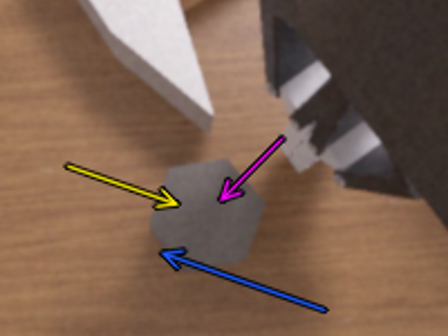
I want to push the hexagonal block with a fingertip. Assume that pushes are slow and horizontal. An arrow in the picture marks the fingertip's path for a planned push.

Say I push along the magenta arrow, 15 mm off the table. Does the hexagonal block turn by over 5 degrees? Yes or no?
No
